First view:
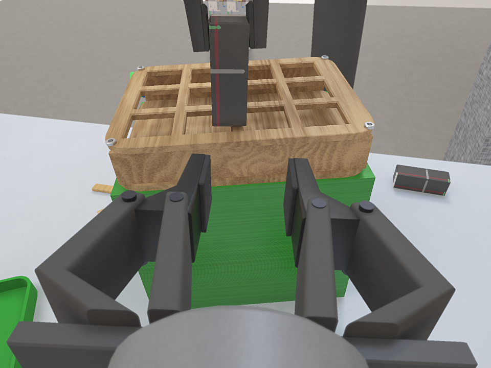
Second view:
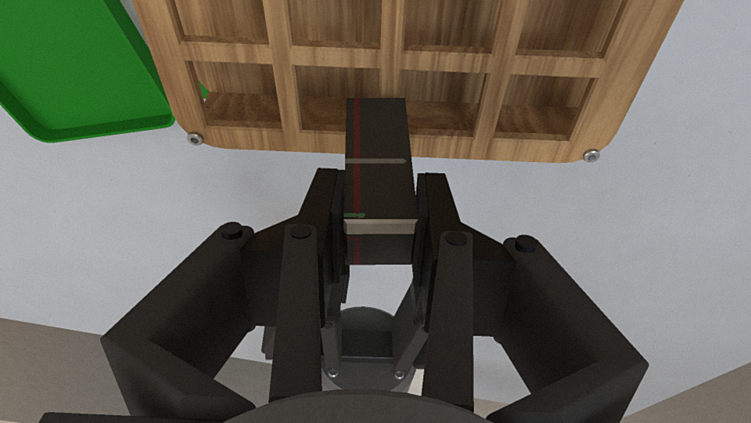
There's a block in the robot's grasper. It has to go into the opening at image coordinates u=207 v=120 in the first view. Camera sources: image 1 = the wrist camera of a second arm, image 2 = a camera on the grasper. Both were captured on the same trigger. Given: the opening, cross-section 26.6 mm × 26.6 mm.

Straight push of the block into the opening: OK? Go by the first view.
No. Tilt the block's rear end 3.7° to the left and 3.3° nearer to the camera, pivoting on its tip. Shift the block 12 mm to the left and 5 mm further from the camera. Then push it straight in.
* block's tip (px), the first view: (228, 119)
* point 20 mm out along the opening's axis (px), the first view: (204, 88)
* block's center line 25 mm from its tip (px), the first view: (228, 76)
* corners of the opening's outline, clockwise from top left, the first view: (186, 110), (229, 108), (231, 130), (183, 133)
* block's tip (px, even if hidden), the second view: (375, 120)
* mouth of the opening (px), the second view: (338, 102)
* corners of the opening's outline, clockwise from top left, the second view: (294, 67), (379, 70), (377, 134), (301, 131)
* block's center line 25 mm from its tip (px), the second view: (377, 171)
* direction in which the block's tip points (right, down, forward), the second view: [-0.02, -0.73, 0.68]
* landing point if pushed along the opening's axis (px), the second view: (375, 115)
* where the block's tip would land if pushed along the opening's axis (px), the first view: (229, 123)
